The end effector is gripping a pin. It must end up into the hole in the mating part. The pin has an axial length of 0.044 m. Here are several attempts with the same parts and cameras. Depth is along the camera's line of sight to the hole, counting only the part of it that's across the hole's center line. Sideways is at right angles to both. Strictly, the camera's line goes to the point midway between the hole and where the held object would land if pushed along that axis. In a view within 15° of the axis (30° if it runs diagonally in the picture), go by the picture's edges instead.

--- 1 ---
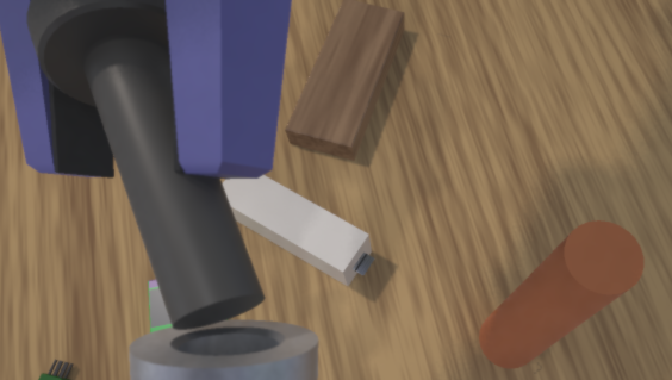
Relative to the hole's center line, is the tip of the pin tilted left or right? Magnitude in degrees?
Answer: 17° right
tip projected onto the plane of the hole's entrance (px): (221, 335)

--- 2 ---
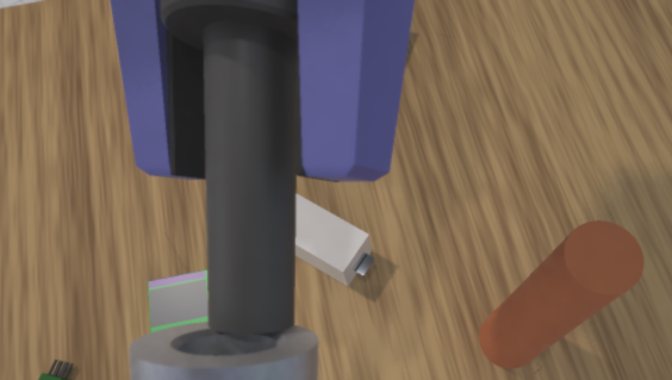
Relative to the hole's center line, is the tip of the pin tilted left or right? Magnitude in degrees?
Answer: 0°
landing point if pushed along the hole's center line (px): (252, 326)

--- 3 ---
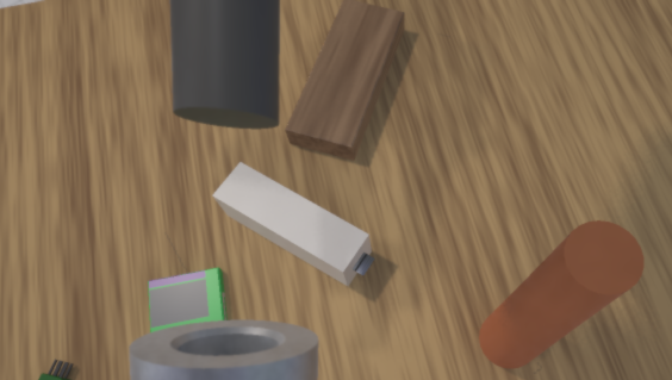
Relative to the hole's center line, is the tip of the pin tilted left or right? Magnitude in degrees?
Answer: 0°
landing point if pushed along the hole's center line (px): (230, 339)

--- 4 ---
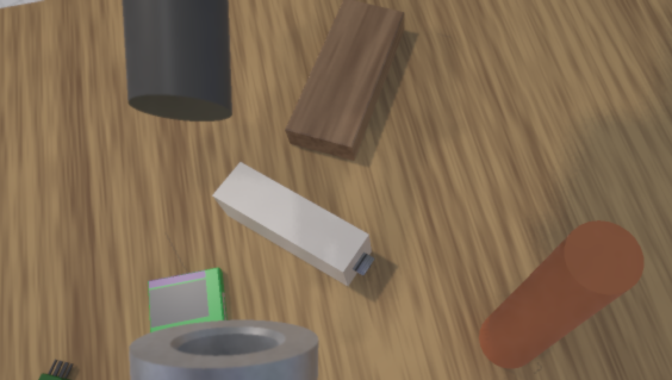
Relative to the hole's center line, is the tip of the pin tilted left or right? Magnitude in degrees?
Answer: 1° right
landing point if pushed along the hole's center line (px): (187, 331)

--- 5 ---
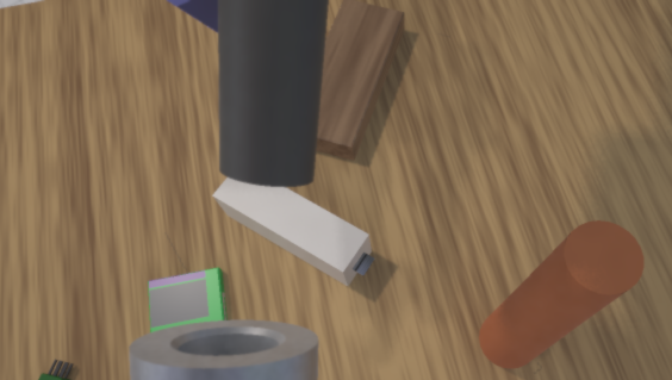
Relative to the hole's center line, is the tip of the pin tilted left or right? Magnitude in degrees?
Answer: 1° left
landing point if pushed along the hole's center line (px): (267, 333)

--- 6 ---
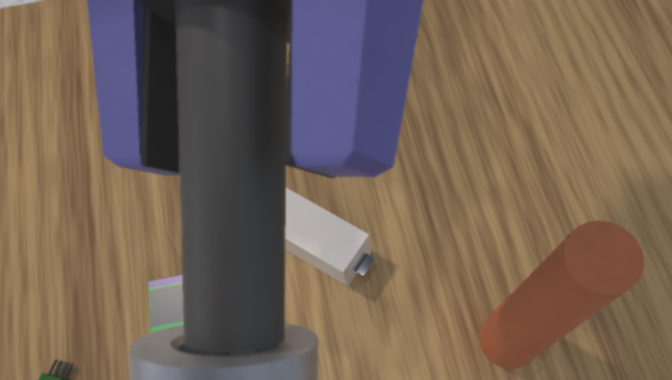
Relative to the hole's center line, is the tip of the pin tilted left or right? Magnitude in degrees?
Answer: 0°
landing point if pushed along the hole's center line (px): (236, 343)

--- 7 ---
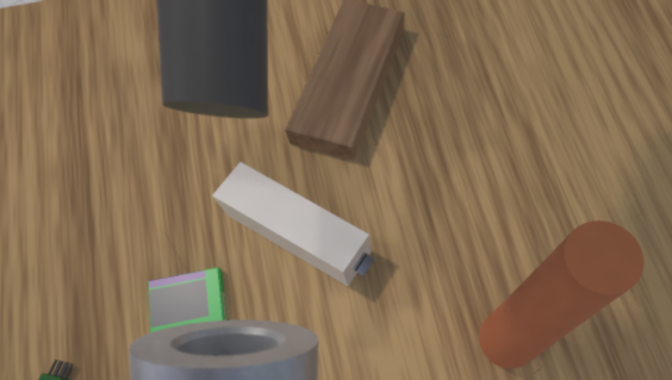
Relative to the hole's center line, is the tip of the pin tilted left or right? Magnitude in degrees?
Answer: 1° right
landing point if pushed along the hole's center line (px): (220, 337)

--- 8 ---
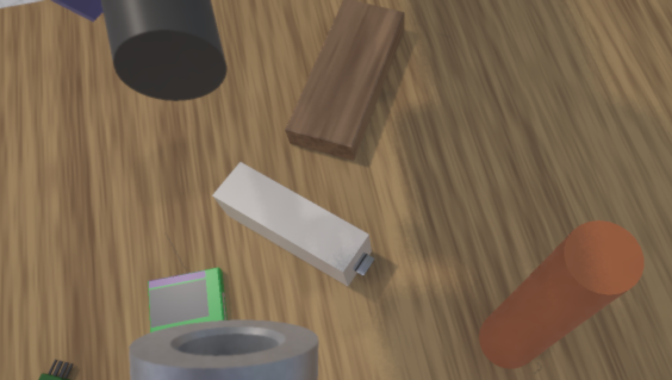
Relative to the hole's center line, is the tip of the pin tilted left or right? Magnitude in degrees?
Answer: 10° right
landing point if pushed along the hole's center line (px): (180, 340)
